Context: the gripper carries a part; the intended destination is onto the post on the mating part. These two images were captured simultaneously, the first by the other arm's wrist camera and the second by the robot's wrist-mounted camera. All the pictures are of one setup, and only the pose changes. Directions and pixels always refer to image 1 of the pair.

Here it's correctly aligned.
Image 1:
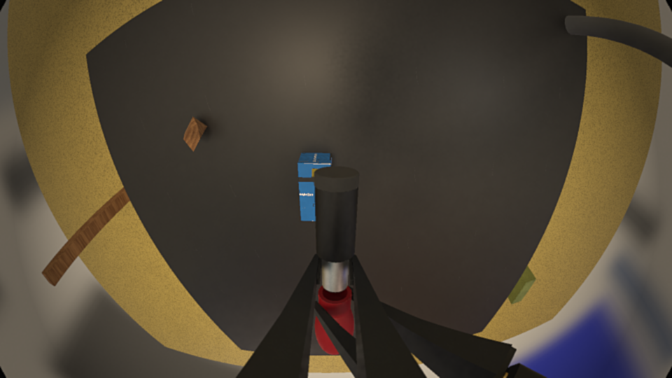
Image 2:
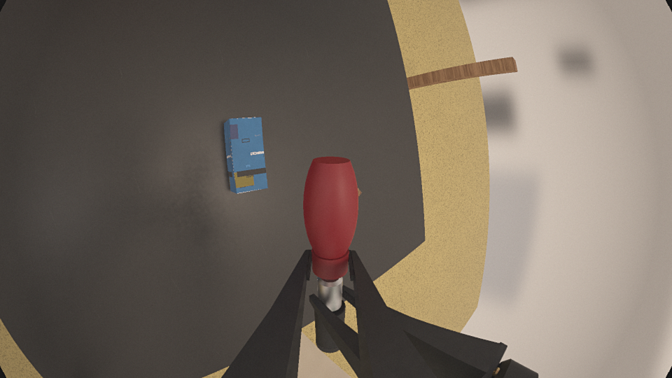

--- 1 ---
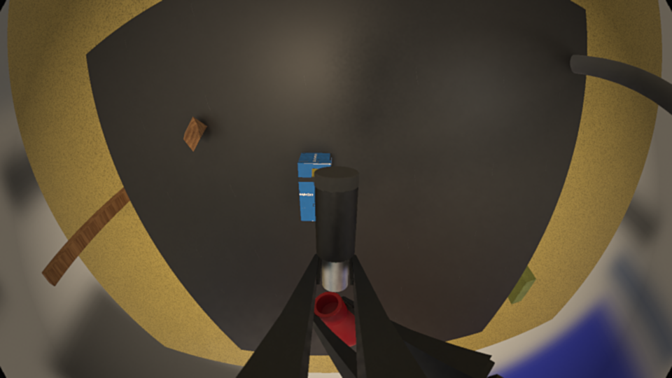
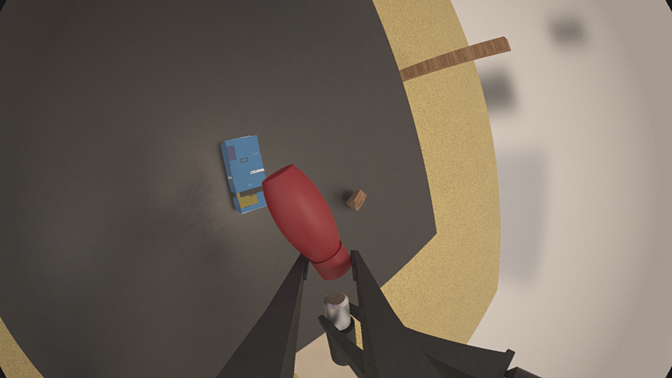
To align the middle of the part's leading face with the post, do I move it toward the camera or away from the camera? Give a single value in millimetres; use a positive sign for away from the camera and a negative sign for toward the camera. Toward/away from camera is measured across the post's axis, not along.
-2.9
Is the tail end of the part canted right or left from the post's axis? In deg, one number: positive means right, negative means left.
+18
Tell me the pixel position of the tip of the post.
(335,285)
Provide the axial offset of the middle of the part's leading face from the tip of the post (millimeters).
20.9

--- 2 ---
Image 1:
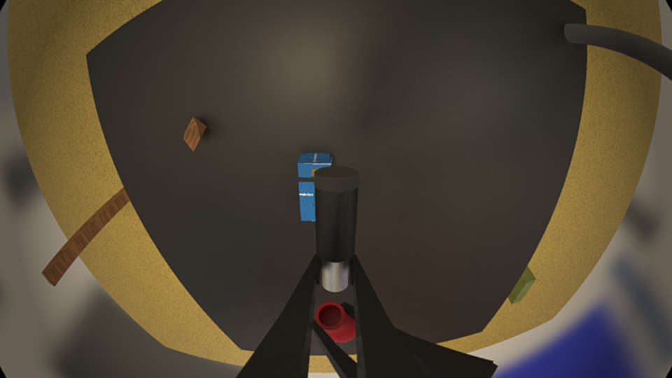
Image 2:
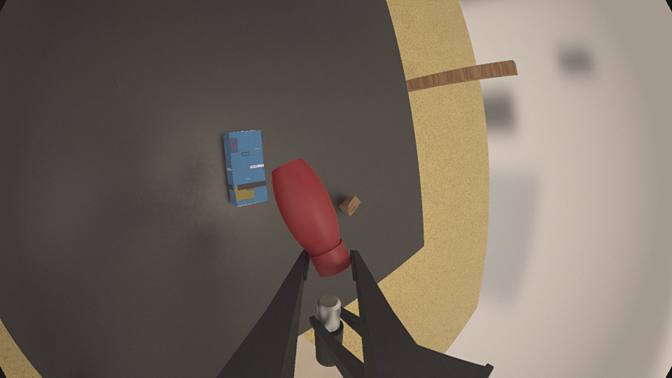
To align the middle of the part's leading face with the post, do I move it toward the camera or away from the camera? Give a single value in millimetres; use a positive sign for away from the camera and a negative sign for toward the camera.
+1.6
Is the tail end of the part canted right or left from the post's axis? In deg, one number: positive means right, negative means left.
+12
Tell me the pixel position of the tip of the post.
(335,285)
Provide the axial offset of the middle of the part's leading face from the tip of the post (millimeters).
28.0

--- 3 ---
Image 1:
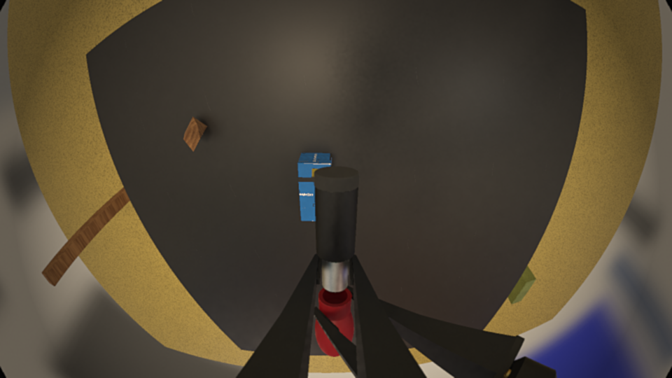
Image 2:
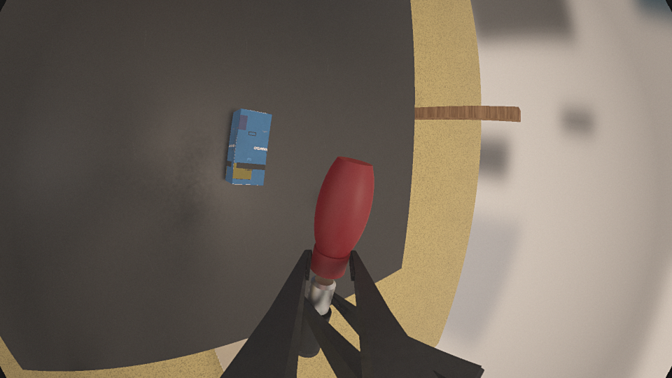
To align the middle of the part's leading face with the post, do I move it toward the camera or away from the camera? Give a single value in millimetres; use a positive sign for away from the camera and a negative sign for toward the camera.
+0.1
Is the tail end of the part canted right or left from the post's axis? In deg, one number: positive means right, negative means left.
0
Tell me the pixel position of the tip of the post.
(335,285)
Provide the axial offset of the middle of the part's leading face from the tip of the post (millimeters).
8.8
